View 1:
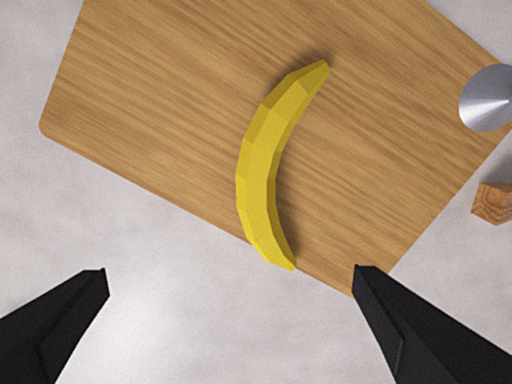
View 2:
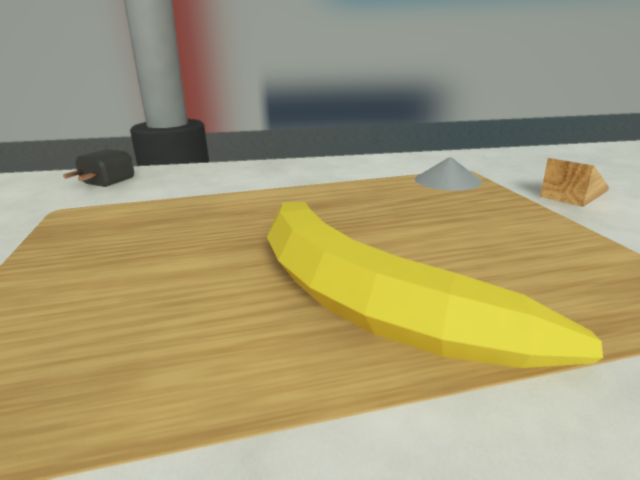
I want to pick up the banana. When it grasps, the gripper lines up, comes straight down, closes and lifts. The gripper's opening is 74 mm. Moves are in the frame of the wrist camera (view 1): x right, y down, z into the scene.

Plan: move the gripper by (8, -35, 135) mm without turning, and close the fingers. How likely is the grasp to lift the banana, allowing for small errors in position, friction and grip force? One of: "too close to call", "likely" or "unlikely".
unlikely

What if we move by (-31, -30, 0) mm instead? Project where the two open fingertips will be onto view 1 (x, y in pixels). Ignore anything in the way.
(5, 183) and (252, 181)

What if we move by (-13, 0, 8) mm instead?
(80, 274) and (305, 271)

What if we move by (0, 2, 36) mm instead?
(151, 260) and (324, 258)
